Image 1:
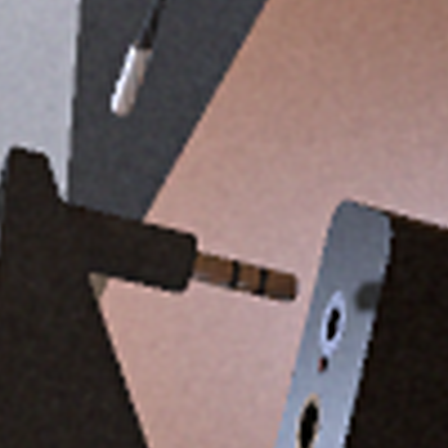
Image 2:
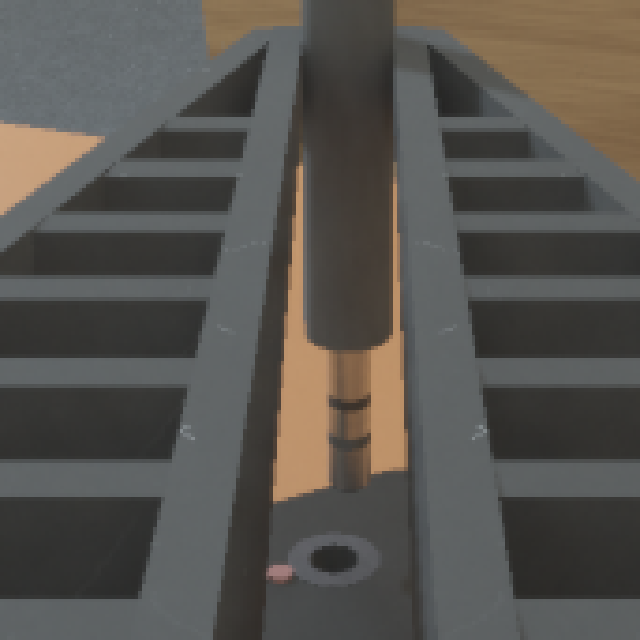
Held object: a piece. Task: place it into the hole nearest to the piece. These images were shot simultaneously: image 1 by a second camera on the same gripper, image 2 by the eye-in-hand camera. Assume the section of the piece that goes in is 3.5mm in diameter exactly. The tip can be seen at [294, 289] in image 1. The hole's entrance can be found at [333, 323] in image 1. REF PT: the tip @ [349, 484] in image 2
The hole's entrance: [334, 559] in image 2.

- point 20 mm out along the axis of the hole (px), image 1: [176, 281]
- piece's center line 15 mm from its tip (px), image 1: [178, 261]
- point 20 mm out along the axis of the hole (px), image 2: [333, 331]
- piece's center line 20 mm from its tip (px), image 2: [348, 262]
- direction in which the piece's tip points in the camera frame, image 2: [0.00, 0.97, 0.24]
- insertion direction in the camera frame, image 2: [0.00, 0.98, 0.19]
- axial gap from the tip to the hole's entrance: 5.0 mm
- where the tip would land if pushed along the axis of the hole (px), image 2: [349, 539]
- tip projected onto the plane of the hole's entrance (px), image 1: [333, 300]

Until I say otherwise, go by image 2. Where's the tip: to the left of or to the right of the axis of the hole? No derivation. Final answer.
right

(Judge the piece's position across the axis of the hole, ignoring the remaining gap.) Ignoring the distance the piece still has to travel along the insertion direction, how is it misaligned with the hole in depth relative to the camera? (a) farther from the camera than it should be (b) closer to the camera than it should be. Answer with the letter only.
a

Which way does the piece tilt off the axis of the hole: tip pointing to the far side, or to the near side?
far side

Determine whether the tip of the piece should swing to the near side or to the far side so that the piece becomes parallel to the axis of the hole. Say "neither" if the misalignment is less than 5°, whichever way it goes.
neither
